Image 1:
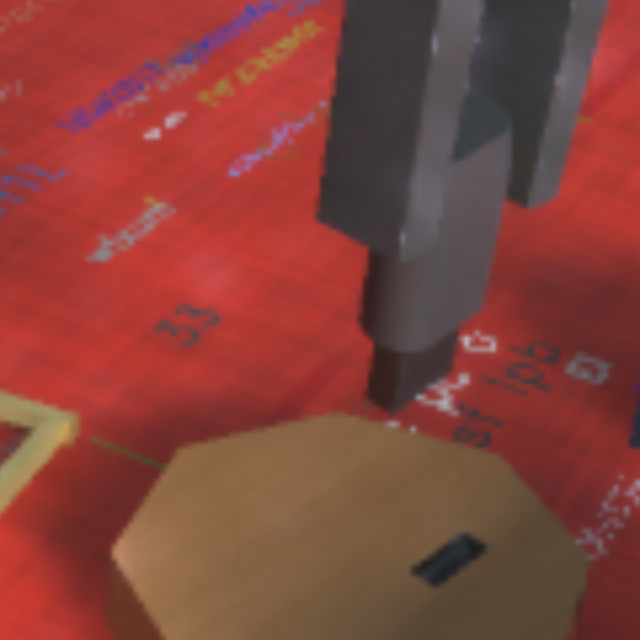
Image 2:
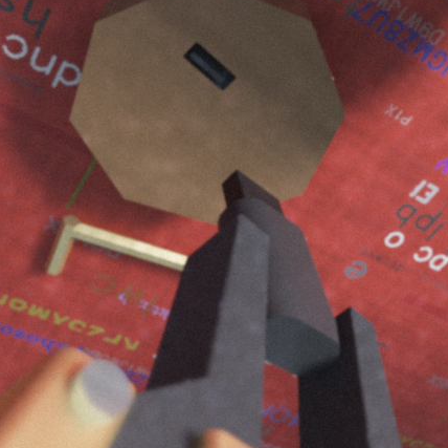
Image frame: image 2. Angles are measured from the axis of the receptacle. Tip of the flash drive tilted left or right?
Left

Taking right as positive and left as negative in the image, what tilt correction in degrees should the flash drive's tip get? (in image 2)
8°

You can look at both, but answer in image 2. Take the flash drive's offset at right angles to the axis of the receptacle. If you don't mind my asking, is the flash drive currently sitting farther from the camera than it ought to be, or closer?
farther

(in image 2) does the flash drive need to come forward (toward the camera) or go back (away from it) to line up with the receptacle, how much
forward, 10.5 mm

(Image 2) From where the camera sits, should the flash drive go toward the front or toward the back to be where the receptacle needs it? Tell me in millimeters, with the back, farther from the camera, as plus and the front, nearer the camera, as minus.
-10.5 mm

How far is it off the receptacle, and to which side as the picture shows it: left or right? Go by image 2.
8.4 mm to the right

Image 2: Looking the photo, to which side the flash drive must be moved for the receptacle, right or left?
Left
